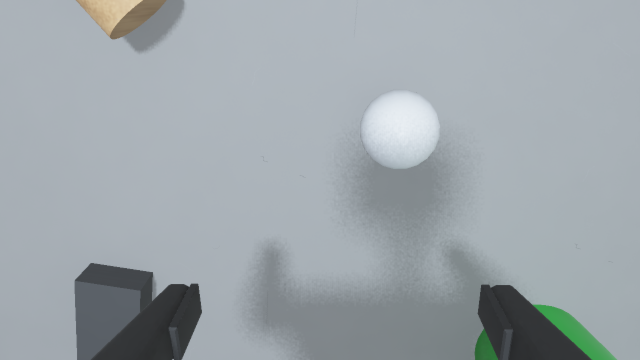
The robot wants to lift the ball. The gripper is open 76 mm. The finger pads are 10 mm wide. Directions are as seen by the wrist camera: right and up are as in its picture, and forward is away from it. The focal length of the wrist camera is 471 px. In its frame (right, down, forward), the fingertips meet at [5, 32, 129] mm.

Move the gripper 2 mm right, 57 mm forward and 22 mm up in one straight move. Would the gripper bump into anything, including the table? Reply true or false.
false

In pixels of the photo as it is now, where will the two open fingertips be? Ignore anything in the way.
[241, 207] and [435, 206]

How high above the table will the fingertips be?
39 mm

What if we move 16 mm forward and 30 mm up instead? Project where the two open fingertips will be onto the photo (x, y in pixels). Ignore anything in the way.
[213, 186] and [461, 185]

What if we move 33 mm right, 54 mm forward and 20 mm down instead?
[320, 314] and [518, 315]

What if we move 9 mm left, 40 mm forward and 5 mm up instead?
[202, 256] and [415, 256]

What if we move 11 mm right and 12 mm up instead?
[241, 253] and [520, 253]

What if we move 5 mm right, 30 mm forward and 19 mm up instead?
[238, 221] and [463, 220]

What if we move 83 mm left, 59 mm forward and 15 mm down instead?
[32, 299] and [219, 300]

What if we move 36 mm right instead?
[329, 297] and [610, 298]
